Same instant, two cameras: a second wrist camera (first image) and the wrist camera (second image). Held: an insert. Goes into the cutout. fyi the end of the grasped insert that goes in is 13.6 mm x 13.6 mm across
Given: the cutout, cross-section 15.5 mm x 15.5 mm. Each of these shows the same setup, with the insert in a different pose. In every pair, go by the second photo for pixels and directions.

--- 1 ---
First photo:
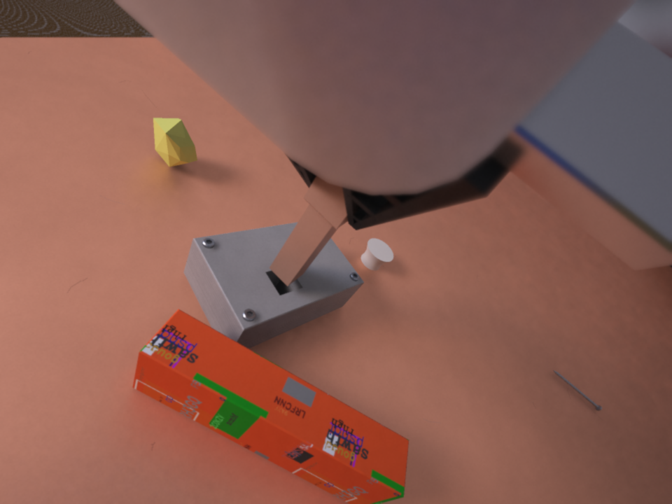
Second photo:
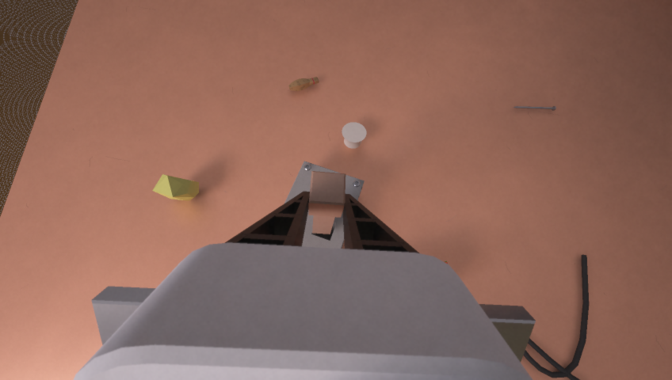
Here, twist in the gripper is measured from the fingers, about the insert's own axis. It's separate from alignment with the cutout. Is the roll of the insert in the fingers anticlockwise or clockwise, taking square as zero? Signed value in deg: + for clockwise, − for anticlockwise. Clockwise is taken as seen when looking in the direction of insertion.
0
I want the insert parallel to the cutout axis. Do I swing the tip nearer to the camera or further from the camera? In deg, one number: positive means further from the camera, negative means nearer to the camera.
-1
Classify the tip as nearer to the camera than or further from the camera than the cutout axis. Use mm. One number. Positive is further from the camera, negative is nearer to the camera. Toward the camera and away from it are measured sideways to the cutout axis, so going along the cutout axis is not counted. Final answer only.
1
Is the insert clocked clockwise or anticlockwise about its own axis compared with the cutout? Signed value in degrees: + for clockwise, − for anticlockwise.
-17
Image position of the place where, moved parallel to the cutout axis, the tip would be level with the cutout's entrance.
[321, 226]

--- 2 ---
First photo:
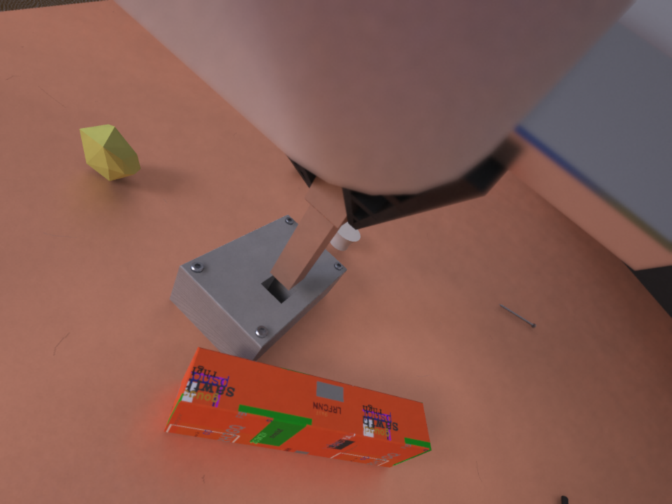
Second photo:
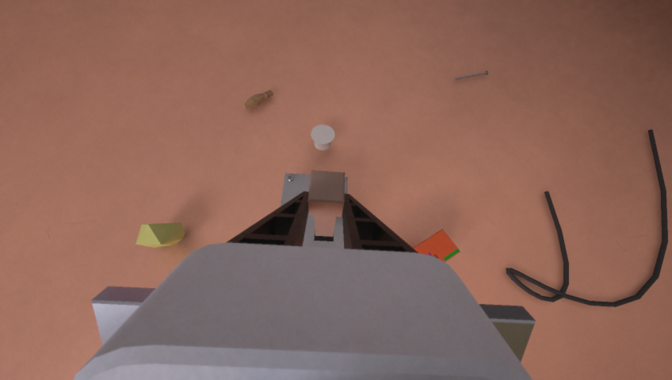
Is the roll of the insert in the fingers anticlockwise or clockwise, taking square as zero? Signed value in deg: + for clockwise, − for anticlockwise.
0
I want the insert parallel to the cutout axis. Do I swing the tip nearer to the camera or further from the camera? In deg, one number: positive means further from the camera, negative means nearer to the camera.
0
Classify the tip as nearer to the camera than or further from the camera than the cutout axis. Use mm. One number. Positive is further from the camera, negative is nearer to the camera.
0
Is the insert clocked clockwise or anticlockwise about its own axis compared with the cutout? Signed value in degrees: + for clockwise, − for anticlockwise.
0
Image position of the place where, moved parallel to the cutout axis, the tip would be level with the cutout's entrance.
[324, 231]
